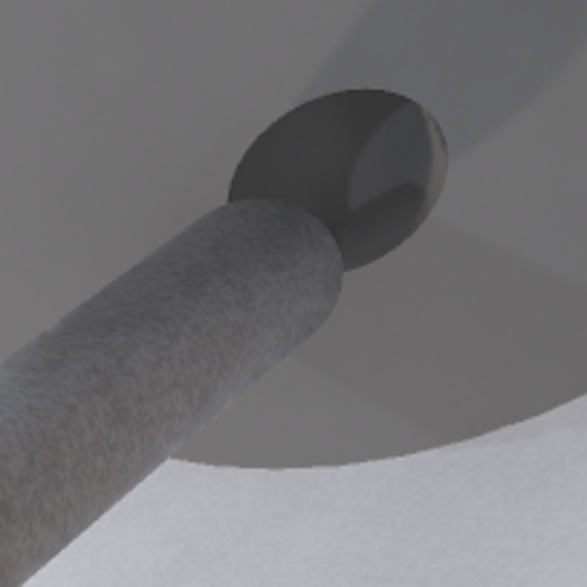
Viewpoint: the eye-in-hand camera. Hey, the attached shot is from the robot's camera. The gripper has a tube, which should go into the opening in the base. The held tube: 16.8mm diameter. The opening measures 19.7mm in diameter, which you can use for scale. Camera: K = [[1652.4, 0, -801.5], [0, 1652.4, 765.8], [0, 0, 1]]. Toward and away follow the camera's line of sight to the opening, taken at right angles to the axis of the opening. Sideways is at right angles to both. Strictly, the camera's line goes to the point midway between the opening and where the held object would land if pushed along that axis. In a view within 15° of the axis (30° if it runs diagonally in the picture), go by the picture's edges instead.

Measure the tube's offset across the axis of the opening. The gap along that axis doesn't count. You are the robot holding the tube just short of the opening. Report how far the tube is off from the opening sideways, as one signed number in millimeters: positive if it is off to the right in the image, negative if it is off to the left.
-10.1 mm

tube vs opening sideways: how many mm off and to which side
10.1 mm, left

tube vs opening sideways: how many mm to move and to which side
10.1 mm, right

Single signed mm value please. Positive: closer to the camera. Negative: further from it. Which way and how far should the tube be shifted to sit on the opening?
1.6

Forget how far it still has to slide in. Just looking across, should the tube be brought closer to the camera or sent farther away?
closer

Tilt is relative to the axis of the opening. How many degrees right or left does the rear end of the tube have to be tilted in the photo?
24° right.
